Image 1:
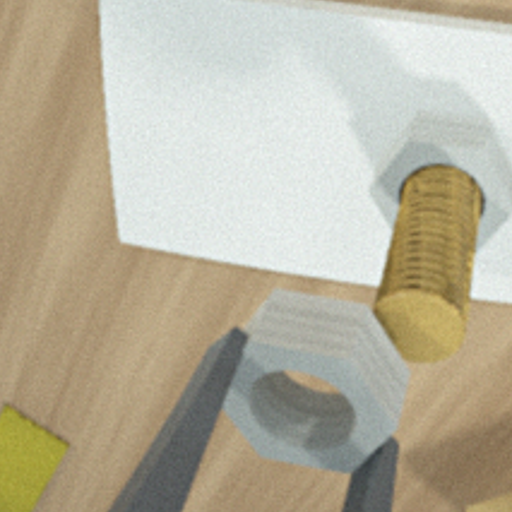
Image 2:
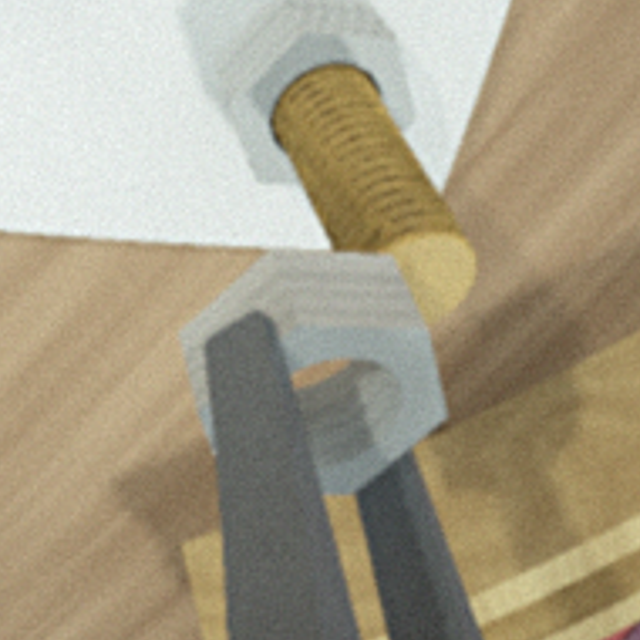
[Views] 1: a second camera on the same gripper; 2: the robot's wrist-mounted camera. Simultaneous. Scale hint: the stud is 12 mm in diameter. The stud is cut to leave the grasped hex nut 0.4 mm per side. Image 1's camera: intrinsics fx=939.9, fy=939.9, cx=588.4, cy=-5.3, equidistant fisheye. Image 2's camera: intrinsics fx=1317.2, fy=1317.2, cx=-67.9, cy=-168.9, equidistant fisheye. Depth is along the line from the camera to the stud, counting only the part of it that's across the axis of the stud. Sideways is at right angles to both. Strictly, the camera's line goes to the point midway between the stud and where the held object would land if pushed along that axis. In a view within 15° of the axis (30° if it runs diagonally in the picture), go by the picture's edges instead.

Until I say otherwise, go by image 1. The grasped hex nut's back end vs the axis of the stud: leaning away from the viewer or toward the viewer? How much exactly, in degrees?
0°

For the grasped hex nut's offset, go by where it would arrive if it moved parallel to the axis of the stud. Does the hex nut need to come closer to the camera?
Yes.

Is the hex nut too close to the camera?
No.

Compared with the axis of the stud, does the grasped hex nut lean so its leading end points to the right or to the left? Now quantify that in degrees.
2° right

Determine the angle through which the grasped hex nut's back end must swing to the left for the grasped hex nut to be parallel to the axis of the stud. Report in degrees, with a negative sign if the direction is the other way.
-2
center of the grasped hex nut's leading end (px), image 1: x=321, y=355
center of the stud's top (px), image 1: x=417, y=330
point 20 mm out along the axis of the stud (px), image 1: x=396, y=449
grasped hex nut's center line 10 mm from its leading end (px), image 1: x=302, y=410
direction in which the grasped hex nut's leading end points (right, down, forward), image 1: [0.00, -0.33, 0.94]
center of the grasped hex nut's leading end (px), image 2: x=299, y=336
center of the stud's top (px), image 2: x=419, y=285
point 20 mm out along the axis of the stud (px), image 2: x=499, y=438
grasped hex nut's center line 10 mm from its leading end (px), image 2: x=326, y=414
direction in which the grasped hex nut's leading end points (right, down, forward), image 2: [0.00, -0.33, 0.94]
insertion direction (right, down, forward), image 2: [-0.03, -0.34, 0.94]
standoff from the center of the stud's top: 2.7 mm
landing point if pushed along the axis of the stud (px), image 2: x=291, y=316
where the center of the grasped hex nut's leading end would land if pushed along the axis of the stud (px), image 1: x=325, y=341
